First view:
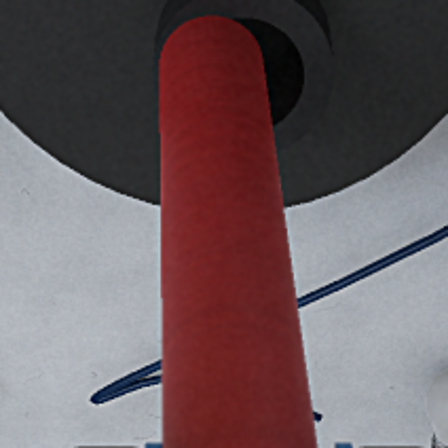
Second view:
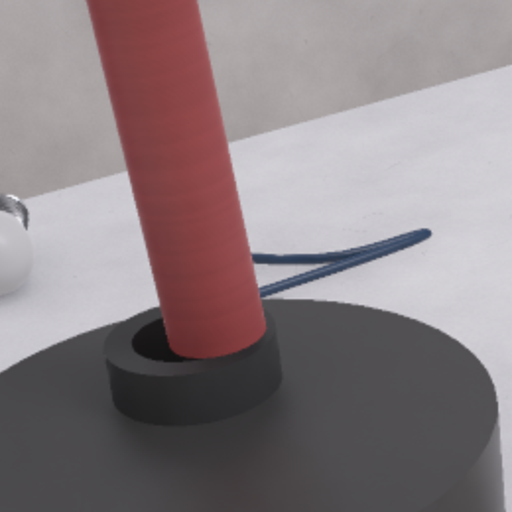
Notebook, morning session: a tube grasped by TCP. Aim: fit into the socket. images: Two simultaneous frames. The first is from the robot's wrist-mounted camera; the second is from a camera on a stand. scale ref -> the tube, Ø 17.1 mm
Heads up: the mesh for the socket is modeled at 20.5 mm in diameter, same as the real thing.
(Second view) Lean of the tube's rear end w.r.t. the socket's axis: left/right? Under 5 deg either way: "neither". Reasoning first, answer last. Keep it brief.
Tip at [217, 334]
50 mm back along its center line: [154, 56]
If it were straight, that would be at [173, 53]
The difference has a component of 19.2 px left
At about 6.3 px/mm, that's 19.2 / 6.3 = 3.0 mm
Its rear end leans asin(3.0 / 50) = 3° that way, so its tip points right
Answer: neither
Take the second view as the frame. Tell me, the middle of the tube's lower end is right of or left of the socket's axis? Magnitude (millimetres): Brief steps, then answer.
Tip at [217, 334], socket at [189, 335]
Gap along the axis ≈ 0.7 mm
Pushed straight in, it lands at [218, 338]
Its miss has a component of 28.0 px right
Scale that way ≈ 5.77 px/mm
Offset = 28.0 / 5.77 = 4.9 mm
Answer: 4.9 mm right
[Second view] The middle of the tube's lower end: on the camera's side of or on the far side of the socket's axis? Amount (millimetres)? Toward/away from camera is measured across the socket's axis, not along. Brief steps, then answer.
The second view: tip at [217, 334], socket at [189, 335]
The first view: tip at [211, 67], socket at [243, 78]
Let g be the gap along the axis, d the offset away from the second view's camera, and s the offset to the right in the second view
s ≈ 4.9 mm
In the second view it looks -0.7 mm out along the axis: 0.91 g + 0.42 d = -0.7
In the first view it looks -1.6 mm out along the axis: 0.48 g + 0.87 d + 0.13 s = -1.6
Solving: g = 0.6 mm, d = -2.9 mm
Answer: 2.9 mm to the camera's side
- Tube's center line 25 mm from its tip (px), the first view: [217, 154]
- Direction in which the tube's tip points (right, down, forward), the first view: [-0.06, -0.78, 0.63]
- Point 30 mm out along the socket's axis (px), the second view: [162, 173]
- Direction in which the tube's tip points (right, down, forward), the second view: [0.15, 0.86, 0.49]
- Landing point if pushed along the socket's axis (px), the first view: [211, 65]
